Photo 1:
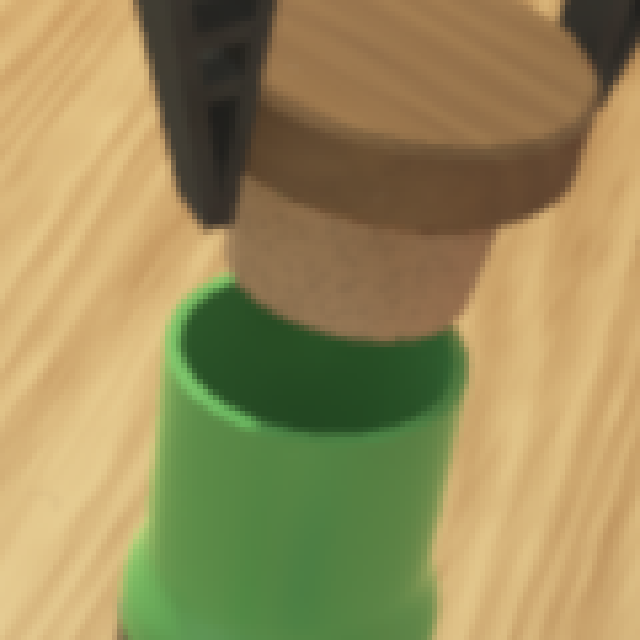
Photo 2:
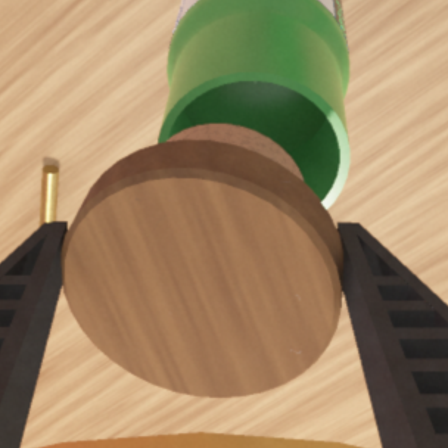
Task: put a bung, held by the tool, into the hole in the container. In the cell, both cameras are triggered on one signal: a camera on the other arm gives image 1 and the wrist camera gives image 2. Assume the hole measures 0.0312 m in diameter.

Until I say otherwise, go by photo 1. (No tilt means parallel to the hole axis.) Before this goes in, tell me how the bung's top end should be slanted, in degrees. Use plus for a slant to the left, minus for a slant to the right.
+5°
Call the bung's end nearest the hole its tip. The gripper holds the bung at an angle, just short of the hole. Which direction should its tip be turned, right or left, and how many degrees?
Right, 5 degrees
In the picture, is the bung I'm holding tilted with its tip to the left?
Yes
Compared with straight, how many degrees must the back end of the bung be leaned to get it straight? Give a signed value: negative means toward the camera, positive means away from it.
-3°
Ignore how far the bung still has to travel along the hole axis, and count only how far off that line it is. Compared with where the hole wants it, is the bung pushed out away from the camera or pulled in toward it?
Pushed out
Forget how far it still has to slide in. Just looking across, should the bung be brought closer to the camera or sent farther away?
closer
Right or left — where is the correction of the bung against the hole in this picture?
Left
